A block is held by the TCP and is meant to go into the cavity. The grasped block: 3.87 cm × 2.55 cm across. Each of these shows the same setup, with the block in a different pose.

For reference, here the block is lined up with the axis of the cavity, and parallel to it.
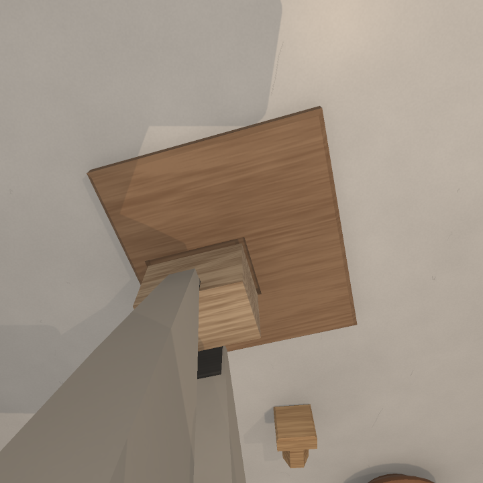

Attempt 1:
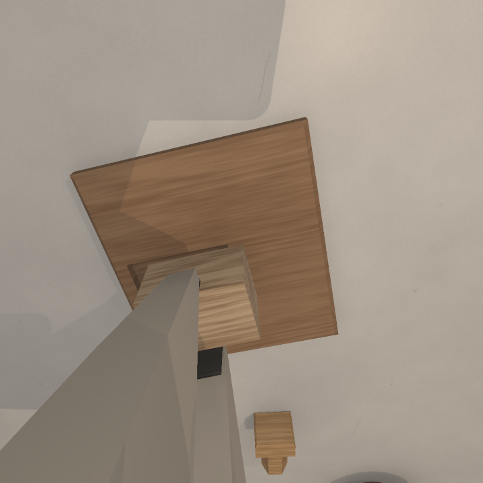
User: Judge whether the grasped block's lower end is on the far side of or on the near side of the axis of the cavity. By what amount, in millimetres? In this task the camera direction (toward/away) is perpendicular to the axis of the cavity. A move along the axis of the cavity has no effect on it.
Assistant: 3.1 mm to the near side

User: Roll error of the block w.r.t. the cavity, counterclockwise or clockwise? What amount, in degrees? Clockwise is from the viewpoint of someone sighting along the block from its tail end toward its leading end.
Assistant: 1° counterclockwise

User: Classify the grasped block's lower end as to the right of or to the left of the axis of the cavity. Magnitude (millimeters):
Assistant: 6.8 mm right

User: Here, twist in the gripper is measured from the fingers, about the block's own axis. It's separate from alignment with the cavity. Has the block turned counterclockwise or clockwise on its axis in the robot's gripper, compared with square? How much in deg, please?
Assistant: 2° clockwise
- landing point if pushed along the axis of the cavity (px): [204, 280]
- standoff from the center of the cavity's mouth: 0.4 mm

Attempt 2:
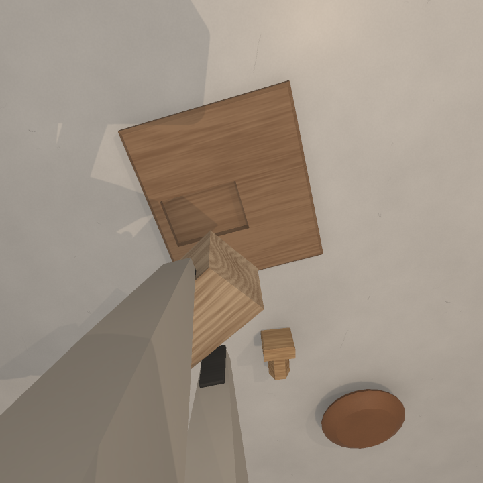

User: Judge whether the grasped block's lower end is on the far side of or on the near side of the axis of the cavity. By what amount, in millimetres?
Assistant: 2.5 mm to the far side

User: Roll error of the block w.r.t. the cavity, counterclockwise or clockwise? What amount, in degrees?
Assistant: 31° counterclockwise

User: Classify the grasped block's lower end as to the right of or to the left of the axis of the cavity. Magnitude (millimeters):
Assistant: 0.8 mm right

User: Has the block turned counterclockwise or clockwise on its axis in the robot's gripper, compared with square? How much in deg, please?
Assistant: 31° counterclockwise
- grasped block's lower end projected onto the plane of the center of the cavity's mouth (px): [206, 219]
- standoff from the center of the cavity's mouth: 59.0 mm

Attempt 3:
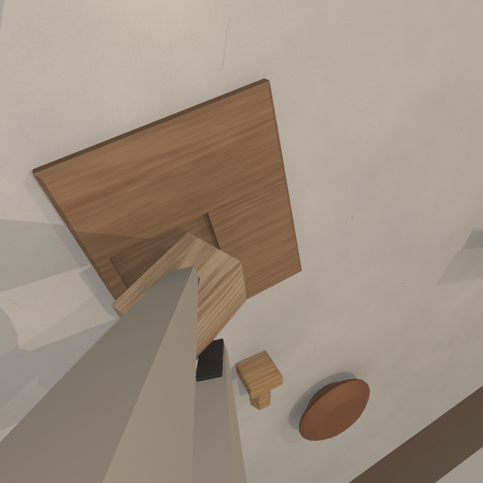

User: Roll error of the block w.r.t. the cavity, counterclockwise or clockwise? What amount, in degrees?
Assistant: 0°

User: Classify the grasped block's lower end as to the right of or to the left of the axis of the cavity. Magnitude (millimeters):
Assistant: 8.2 mm left

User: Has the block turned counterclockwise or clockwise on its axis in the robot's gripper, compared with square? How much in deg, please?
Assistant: 10° counterclockwise
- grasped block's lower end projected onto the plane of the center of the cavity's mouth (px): [153, 269]
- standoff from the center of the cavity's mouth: 11.2 mm

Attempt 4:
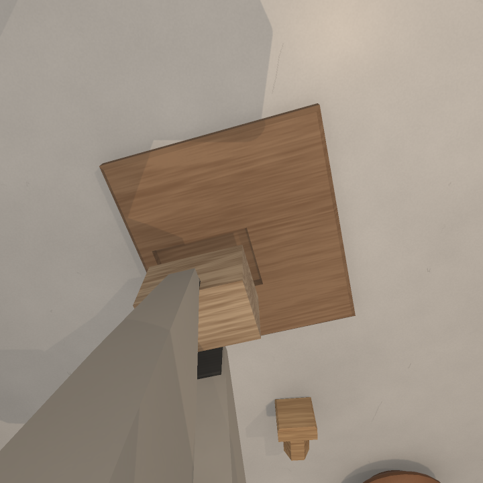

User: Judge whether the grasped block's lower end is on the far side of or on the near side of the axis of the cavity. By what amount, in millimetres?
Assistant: 0.8 mm to the far side

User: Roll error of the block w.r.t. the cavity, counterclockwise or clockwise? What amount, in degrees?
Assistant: 0°

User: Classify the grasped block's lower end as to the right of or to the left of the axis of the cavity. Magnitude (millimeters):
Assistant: 0.7 mm left

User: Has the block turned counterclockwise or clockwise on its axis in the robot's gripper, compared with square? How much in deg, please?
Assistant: 0°
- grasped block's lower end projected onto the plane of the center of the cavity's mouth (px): [206, 269]
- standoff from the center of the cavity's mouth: 10.3 mm

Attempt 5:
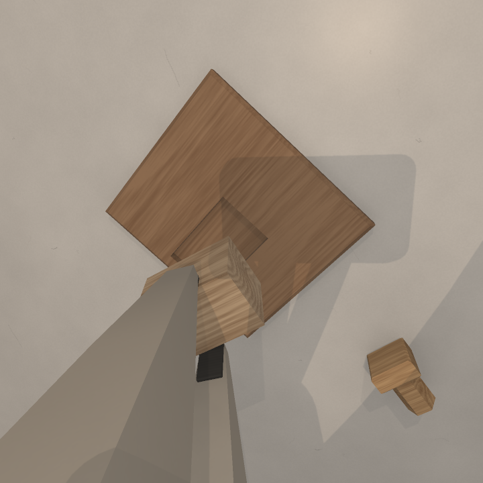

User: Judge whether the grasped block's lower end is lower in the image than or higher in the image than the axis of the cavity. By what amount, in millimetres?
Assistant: 3.5 mm lower

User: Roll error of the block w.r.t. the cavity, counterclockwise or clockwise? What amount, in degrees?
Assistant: 19° clockwise

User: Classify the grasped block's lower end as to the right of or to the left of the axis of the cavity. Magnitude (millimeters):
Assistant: 2.3 mm right

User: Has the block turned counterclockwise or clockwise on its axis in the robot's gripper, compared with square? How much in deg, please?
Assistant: 15° counterclockwise
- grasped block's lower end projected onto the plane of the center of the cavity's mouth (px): [222, 254]
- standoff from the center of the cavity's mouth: 30.7 mm

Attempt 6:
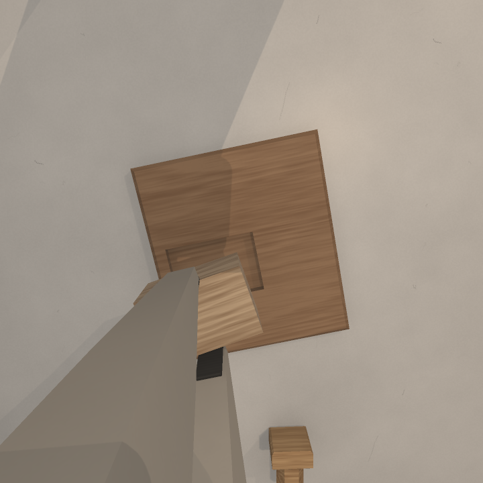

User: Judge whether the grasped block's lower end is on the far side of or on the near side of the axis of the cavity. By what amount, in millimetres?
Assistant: 5.6 mm to the far side

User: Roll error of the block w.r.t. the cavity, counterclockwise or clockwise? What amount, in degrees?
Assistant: 8° counterclockwise

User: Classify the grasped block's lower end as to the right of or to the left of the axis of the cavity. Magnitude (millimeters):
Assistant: 2.7 mm left

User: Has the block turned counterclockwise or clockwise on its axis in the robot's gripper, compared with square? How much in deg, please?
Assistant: 2° counterclockwise
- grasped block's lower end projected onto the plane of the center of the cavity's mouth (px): [207, 279]
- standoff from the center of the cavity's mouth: 23.2 mm

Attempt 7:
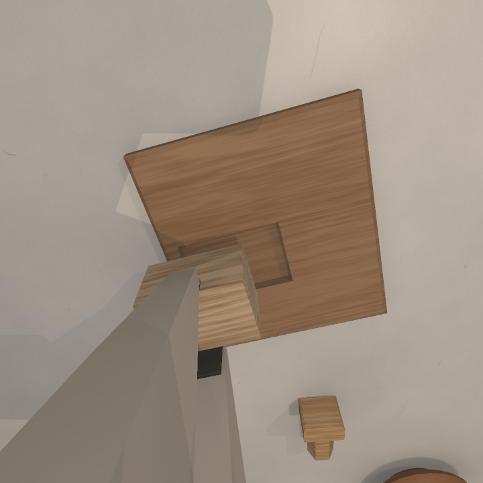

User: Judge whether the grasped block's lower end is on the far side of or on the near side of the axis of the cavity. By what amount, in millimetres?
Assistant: 6.5 mm to the far side

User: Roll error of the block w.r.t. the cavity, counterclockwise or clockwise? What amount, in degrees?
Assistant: 0°

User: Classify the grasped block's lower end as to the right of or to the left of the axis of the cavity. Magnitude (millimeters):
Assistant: 12.7 mm left

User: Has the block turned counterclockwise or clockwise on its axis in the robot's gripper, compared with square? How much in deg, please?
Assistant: 0°
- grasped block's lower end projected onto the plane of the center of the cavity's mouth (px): [205, 275]
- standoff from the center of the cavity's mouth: 4.0 mm
